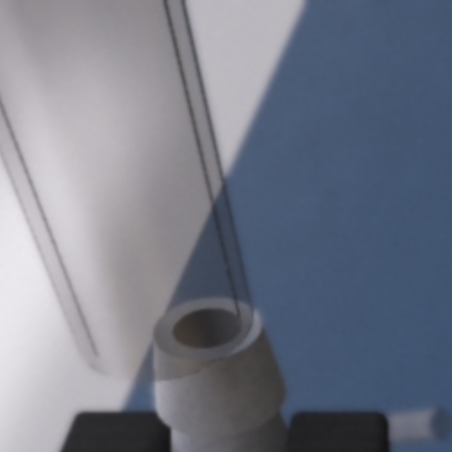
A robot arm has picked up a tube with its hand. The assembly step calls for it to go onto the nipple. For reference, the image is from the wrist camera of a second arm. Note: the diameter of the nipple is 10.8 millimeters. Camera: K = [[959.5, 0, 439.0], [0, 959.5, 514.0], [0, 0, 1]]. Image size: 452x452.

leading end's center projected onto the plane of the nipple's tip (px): (170, 342)
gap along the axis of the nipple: 1.4 mm
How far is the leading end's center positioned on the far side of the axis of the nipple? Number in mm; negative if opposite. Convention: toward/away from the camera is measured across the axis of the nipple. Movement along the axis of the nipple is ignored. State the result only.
-1.1
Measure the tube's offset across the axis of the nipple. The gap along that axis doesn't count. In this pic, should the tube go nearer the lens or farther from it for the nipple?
Farther
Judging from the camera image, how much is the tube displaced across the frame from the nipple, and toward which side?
3.0 mm toward the left
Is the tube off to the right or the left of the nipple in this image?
The left
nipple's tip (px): (207, 327)
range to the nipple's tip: 7.9 cm
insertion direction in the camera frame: [0.00, 0.69, 0.72]
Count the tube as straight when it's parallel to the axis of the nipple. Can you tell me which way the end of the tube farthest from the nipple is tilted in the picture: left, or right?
Left
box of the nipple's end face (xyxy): [153, 297, 261, 360]
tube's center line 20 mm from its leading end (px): (83, 57)
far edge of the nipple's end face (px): (200, 298)
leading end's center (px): (166, 327)
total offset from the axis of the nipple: 3.2 mm
